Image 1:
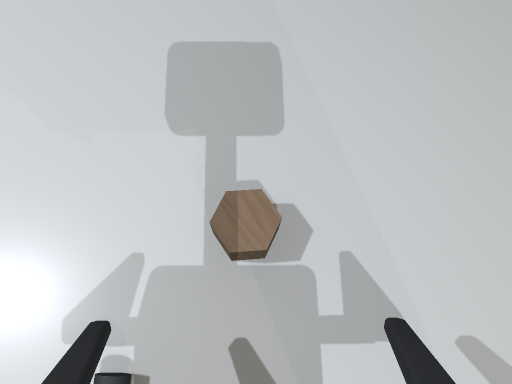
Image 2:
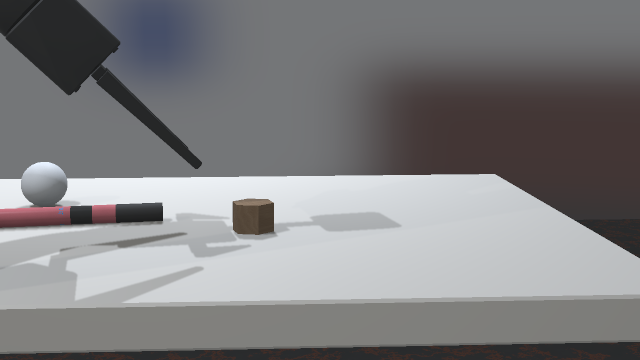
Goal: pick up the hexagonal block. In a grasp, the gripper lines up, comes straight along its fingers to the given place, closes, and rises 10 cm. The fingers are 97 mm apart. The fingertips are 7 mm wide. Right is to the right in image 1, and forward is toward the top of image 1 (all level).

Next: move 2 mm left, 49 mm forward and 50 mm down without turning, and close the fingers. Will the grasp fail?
No.
